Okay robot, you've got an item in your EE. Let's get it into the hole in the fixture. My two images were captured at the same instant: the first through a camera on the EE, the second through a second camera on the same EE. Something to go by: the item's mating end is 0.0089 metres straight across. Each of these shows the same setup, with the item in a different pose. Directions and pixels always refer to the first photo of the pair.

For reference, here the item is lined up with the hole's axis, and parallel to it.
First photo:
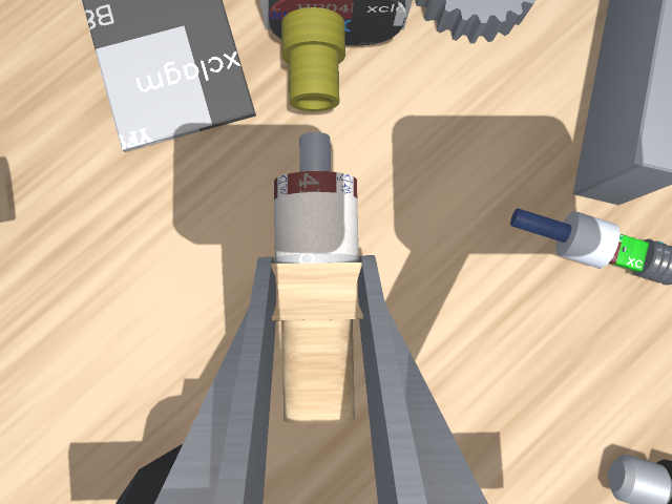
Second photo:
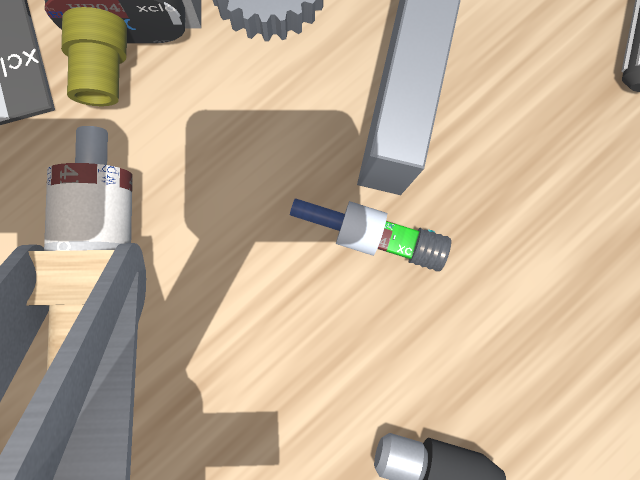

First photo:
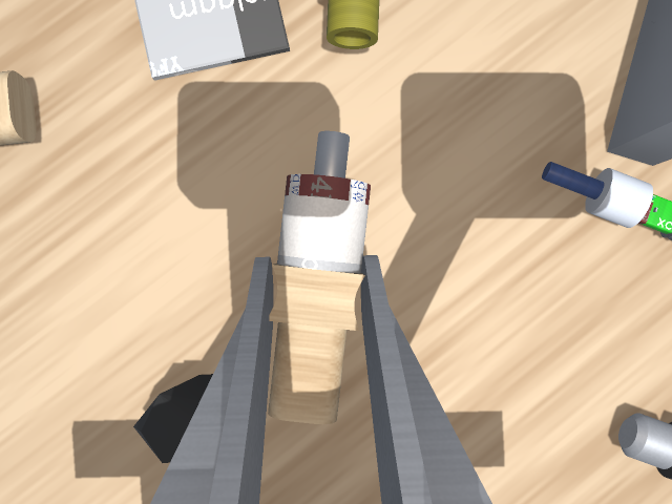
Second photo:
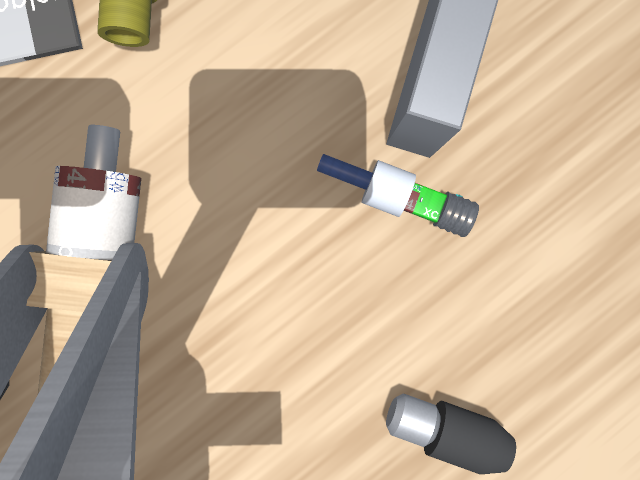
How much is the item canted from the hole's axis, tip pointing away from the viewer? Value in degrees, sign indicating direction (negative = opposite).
-4
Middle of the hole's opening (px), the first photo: [352, 38]

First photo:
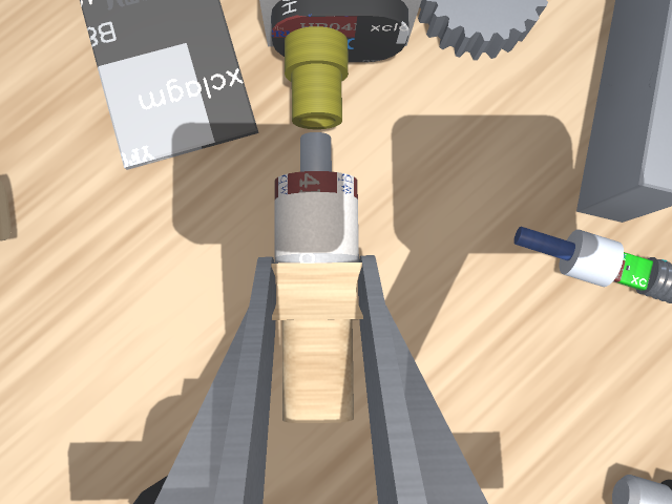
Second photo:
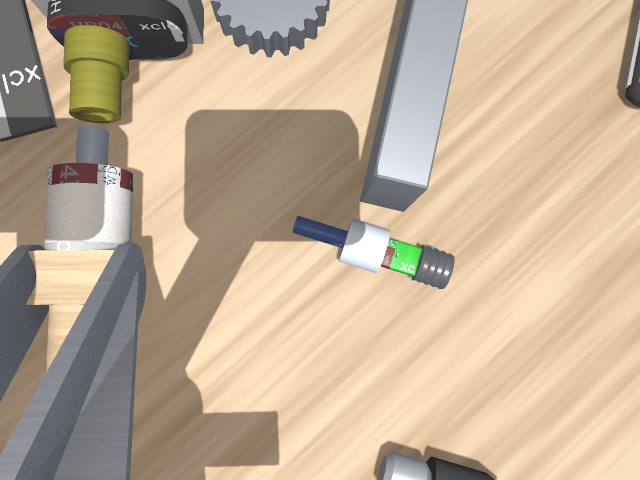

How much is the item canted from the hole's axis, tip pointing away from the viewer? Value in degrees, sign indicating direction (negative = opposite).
0
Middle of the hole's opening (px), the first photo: [317, 121]

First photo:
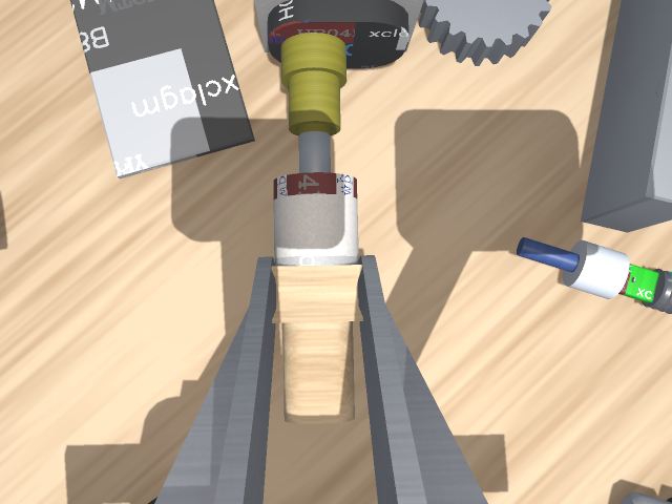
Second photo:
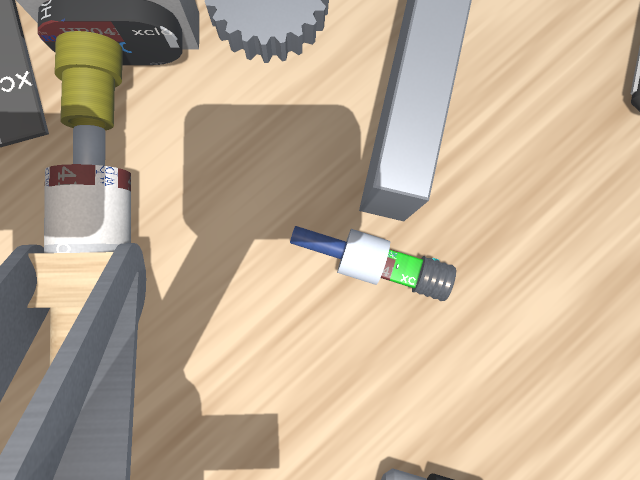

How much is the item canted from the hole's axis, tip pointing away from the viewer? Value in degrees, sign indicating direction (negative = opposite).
-3
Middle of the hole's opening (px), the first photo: [314, 129]
